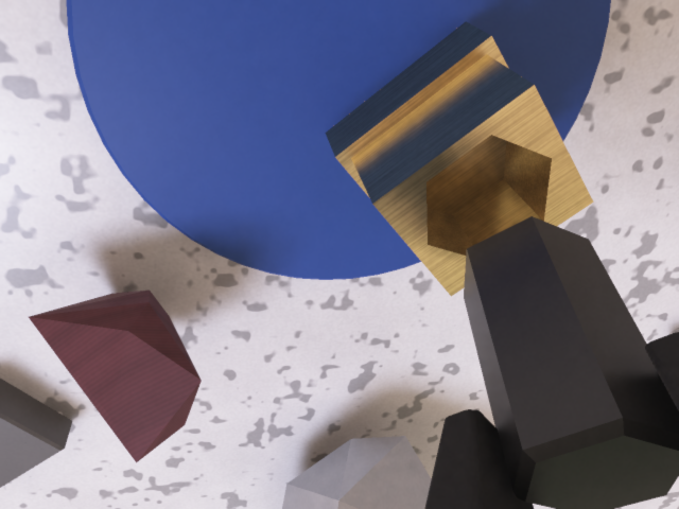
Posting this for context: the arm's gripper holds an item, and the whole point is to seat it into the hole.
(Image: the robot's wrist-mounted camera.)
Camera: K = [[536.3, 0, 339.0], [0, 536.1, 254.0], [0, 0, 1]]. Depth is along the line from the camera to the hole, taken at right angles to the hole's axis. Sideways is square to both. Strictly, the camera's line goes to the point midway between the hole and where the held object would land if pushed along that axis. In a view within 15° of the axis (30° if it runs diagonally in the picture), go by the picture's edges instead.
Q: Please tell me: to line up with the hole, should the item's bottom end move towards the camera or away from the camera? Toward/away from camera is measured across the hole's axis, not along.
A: Towards
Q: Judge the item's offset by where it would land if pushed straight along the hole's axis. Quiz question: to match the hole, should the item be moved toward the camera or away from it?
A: Toward it
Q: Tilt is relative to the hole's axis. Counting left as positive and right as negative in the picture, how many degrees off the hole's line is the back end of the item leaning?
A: 12°
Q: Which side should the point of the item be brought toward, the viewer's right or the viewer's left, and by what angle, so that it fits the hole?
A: The viewer's left, 12°
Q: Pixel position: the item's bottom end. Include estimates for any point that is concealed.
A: (521, 264)
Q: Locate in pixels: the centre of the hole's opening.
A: (487, 202)
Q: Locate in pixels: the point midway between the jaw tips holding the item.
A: (570, 399)
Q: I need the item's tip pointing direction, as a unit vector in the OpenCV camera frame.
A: [0.00, -0.66, 0.76]
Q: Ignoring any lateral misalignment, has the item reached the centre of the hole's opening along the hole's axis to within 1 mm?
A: No
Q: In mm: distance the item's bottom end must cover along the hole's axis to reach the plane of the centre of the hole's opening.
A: 8.4 mm
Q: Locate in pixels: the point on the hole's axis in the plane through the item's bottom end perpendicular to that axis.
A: (511, 231)
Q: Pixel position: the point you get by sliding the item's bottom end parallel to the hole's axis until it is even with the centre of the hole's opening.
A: (497, 234)
